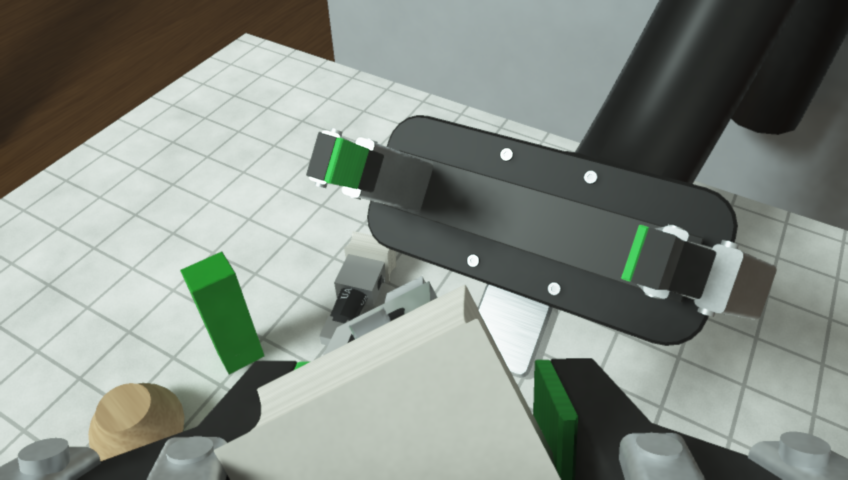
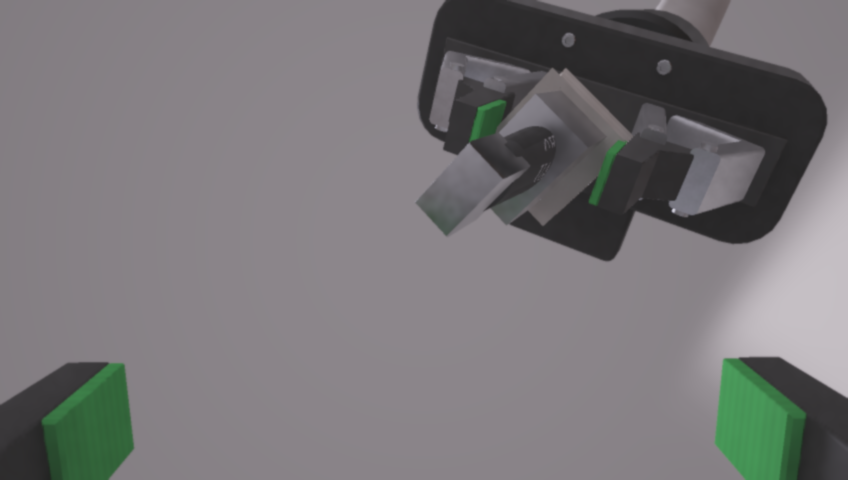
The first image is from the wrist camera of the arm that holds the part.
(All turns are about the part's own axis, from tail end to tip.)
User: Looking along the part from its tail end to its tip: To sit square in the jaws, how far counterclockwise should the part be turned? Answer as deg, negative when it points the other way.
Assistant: -27
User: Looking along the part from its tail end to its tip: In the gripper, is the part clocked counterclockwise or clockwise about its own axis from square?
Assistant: Counterclockwise
